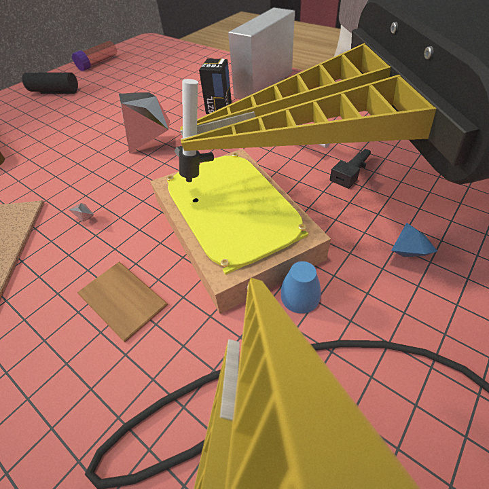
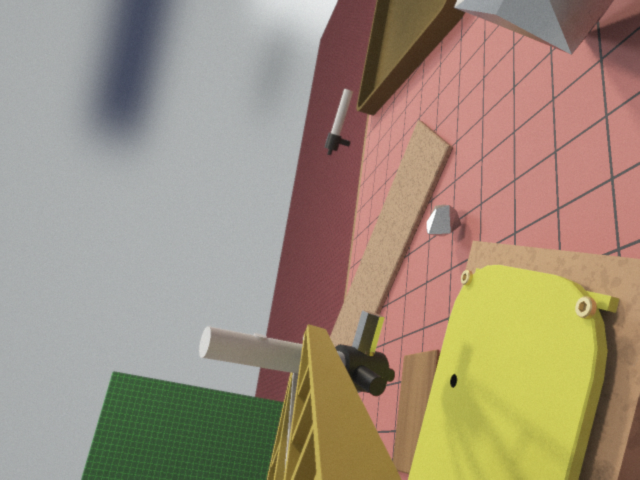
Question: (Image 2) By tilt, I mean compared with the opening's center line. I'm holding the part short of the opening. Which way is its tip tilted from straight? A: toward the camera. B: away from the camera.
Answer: B

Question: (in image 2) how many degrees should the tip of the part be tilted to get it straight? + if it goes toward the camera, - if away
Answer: +13°

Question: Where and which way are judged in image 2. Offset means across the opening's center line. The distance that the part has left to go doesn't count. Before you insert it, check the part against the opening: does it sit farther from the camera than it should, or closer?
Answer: Farther

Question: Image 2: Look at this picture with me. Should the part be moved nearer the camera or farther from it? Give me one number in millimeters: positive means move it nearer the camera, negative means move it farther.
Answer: +2.3 mm

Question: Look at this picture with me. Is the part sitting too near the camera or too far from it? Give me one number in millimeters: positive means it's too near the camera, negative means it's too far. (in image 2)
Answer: -2.3 mm

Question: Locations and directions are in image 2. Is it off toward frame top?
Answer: No
